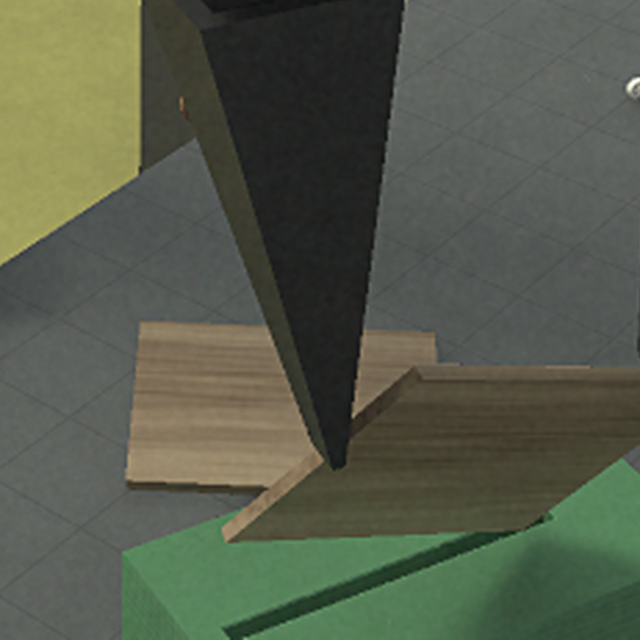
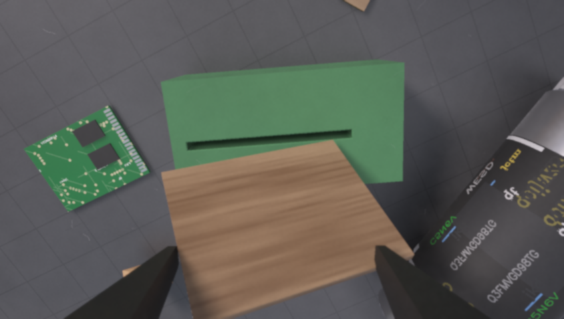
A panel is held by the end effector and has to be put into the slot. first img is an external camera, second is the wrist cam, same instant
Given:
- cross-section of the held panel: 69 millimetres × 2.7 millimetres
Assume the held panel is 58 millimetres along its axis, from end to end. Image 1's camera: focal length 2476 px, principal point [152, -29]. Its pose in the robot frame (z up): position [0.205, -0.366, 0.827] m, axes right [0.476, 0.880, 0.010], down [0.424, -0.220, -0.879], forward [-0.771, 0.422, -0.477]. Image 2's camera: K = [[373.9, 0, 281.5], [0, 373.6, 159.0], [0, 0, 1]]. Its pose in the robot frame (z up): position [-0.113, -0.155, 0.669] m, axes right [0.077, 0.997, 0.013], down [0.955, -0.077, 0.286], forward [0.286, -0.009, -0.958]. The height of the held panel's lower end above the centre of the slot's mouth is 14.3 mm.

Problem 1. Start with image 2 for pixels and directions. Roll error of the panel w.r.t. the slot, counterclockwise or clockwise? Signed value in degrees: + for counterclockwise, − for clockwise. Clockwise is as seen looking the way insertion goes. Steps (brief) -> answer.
Across its leading end, its midline runs from [162, 174] to [331, 142]
Matched to the slot, that would run from [163, 179] to [332, 137]
So it's rolled about 5° clockwise
So: -5
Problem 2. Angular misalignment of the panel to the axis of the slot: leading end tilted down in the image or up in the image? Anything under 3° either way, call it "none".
up
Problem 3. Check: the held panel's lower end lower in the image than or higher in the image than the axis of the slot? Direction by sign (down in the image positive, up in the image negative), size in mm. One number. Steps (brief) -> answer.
Leading end at [253, 157], slot at [269, 140]
Gap along the axis ≈ 14.3 mm
Pushed straight in, it lands at [255, 147]
Its miss has a component of 7.2 px down in the image
Scale that way ≈ 2.29 px/mm
Offset = 7.2 / 2.29 = 3.1 mm
So: 3.1
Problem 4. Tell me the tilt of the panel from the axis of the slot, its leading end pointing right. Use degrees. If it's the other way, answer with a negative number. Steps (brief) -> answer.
Leading end at [253, 157]
50 mm back along its center line: [305, 267]
If it were straight, that would be at [241, 210]
The difference has a component of 62.5 px right
At about 3.57 px/mm, that's 62.5 / 3.57 = 17.5 mm
Its tail end leans asin(17.5 / 50) = 20° that way, so its leading end points left
So: -20
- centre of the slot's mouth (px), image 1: [394, 570]
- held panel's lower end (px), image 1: [377, 529]
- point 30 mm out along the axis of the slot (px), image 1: [403, 441]
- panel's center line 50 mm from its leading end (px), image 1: [550, 394]
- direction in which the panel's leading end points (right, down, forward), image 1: [-0.51, 0.59, 0.63]
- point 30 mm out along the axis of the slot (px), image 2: [267, 160]
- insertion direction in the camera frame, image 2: [-0.01, -0.29, 0.96]
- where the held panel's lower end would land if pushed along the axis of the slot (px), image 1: [373, 590]
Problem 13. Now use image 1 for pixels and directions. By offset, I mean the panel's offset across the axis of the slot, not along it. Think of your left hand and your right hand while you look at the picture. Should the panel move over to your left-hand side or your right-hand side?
It should move over to the right-hand side.
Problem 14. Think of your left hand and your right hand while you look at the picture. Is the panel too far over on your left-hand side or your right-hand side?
It's too far over on the left-hand side.
